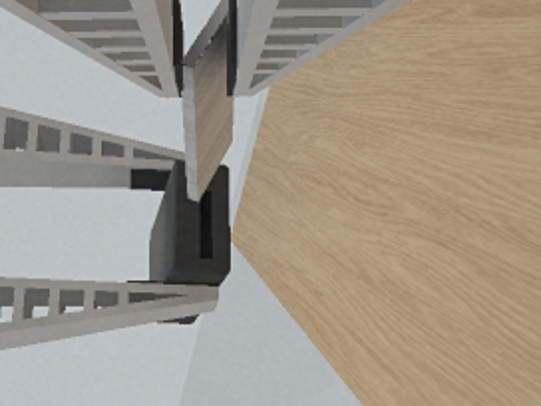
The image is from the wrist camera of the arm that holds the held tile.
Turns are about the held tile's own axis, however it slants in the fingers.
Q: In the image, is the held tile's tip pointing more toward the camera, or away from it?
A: Away
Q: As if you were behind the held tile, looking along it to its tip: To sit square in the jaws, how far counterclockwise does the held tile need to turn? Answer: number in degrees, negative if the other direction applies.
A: 27
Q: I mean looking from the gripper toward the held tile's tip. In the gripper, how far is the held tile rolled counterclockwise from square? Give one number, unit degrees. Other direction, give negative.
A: -27
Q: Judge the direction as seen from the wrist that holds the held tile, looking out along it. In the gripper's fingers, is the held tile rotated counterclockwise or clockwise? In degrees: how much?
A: 27° clockwise
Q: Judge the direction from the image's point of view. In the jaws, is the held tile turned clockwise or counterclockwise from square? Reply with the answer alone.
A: Clockwise
